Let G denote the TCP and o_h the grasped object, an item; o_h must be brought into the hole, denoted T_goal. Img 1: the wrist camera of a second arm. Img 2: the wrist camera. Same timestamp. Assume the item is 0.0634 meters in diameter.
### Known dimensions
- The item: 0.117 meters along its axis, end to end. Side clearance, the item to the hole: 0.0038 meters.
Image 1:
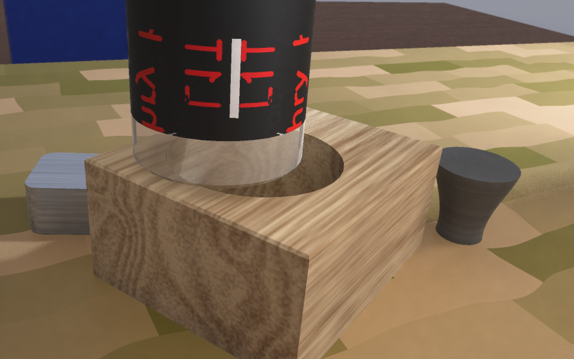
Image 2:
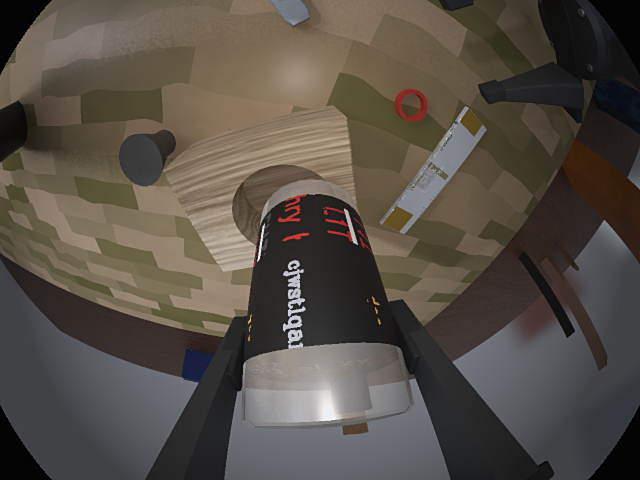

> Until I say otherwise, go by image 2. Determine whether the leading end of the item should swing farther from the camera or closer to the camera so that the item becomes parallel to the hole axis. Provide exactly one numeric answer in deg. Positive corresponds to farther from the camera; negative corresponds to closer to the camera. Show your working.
If it were straight, the item would be seen about 37° from end-on
It's seen about 39° from end-on
Its tail end leans 39 - 37 = 2° farther from the camera, so its leading end points closer to the camera
So: 2
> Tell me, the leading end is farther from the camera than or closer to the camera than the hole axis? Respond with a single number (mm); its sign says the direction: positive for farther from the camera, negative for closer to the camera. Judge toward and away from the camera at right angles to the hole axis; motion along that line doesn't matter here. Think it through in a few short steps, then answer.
Image 2: leading end at (310, 220), hole at (285, 214)
Image 1: leading end at (219, 154), hole at (256, 155)
Let g be the gap along the axis, d the offset away from image 2's camera, and s the offset to the right in image 2
s ≈ 16.4 mm
In image 2 it looks 3.1 mm out along the axis: 0.58 g + 0.81 d - 0.08 s = 3.1
In image 1 it looks -0.7 mm out along the axis: 0.92 g + 0.29 d - 0.28 s = -0.7
Solving: g = 3.2 mm, d = 3.1 mm
So: 3.1
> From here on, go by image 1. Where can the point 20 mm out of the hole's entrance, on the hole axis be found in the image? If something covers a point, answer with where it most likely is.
(259, 107)
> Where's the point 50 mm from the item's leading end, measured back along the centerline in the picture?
(221, 20)
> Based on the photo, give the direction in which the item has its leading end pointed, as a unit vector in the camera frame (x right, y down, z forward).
[-0.07, 0.91, 0.42]
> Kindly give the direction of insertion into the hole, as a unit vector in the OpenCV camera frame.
[-0.09, 0.89, 0.44]
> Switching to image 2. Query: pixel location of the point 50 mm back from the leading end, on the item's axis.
(315, 283)
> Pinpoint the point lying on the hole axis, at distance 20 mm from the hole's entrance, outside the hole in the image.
(284, 234)
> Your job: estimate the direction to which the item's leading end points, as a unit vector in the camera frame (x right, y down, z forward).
[-0.08, -0.69, 0.72]
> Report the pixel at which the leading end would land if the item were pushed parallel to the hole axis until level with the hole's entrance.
(309, 217)
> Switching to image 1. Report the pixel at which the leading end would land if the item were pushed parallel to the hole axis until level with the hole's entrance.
(218, 162)
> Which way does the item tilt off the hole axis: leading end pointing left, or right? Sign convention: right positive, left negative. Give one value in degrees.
1
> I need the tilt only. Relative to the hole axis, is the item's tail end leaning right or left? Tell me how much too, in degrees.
Left, 1°
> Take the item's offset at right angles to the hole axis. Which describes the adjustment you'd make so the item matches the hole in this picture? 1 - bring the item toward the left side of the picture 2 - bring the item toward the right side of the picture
2
